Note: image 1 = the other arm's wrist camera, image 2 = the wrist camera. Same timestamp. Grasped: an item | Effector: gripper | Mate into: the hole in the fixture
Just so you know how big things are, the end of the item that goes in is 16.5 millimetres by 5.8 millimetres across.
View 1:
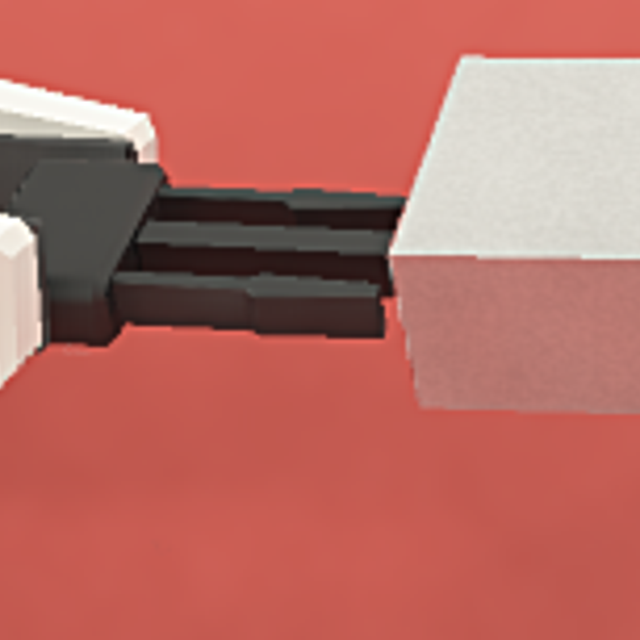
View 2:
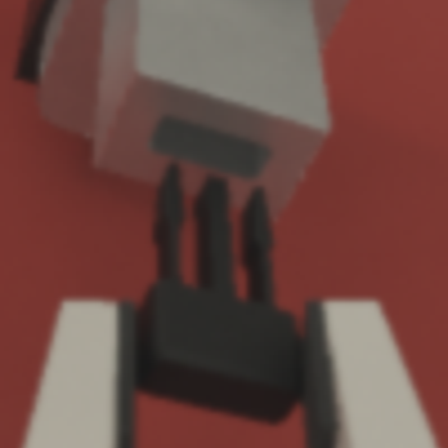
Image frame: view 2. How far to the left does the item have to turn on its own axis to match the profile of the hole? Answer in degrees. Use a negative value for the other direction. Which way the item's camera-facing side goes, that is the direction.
-0.6
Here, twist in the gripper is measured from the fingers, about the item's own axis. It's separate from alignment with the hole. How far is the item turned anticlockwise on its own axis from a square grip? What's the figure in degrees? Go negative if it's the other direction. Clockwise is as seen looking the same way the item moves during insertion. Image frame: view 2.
-19.7
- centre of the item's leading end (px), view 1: (398,266)
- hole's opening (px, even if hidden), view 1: (438,226)
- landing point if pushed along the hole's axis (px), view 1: (440,266)
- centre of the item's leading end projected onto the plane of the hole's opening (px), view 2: (210,170)
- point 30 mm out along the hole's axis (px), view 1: (147,221)
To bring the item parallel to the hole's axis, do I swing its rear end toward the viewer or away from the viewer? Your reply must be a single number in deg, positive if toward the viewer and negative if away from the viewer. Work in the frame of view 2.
-2.0
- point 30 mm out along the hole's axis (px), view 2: (214,292)
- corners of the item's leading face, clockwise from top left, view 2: (169,160), (265,188), (250,217), (156,190)
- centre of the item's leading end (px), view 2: (210,189)
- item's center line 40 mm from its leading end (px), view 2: (221,389)
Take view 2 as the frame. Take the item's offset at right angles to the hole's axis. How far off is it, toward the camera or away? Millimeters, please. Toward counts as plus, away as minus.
-4.2 mm
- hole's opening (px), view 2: (210,148)
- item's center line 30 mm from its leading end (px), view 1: (108,251)
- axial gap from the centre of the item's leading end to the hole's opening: 4.3 mm
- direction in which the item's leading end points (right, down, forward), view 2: [0.00, -0.66, 0.75]
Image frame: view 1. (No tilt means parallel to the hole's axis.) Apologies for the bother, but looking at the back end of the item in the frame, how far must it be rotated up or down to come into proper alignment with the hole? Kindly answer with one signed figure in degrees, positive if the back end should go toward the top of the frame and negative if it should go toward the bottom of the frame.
-1.6°
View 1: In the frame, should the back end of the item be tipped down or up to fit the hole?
down
